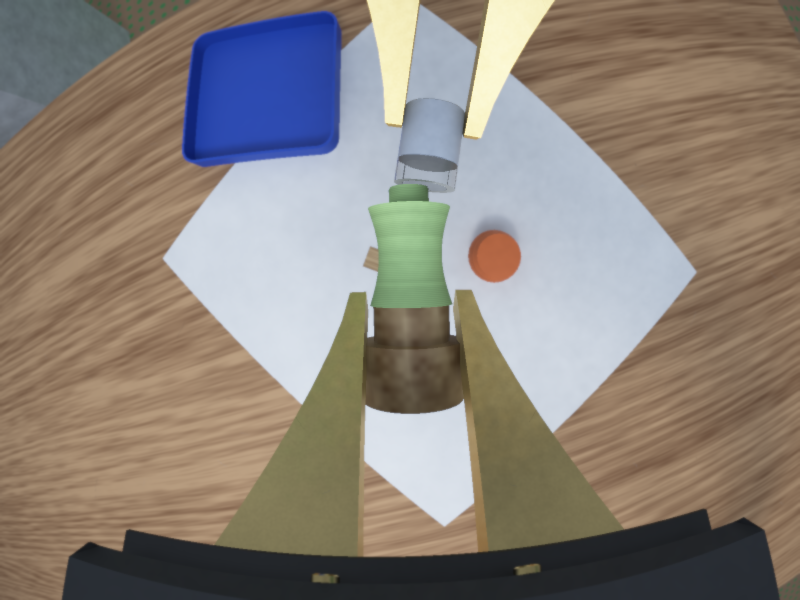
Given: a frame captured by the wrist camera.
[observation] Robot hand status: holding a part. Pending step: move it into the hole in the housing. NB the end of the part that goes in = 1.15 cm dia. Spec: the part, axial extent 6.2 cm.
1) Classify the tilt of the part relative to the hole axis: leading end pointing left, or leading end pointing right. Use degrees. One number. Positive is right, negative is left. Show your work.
Leading end at (408, 187)
50 mm back along its center line: (412, 359)
If it were straight, that would be at (384, 356)
The difference has a component of 28.3 px right
At about 3.4 px/mm, that's 28.3 / 3.4 = 8.3 mm
Its back end leans asin(8.3 / 50) = 10° that way, so its leading end points left
Answer: -10

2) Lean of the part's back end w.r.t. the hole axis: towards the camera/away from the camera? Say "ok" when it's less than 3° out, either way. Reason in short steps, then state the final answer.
If it were straight, the part would be seen about 80° from end-on
It's seen about 79° from end-on
Its back end leans 80 - 79 = 1° towards the camera, so its leading end points away from the camera
Answer: ok

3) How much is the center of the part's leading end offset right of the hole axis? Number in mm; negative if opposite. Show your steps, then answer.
Leading end at (408, 187), hole at (424, 186)
Gap along the axis ≈ 1.0 mm
Pushed straight in, it lands at (409, 184)
Its miss has a component of 15.5 px left
Scale that way ≈ 3.46 px/mm
Offset = 15.5 / 3.46 = 4.5 mm
Answer: -4.5
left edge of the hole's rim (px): (401, 182)
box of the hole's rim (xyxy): [402, 180, 447, 191]
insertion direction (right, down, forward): [0.14, -0.99, -0.09]
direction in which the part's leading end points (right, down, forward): [-0.02, -1.00, -0.06]
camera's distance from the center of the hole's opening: 12.5 cm
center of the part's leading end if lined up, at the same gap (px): (423, 189)
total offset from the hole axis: 4.6 mm
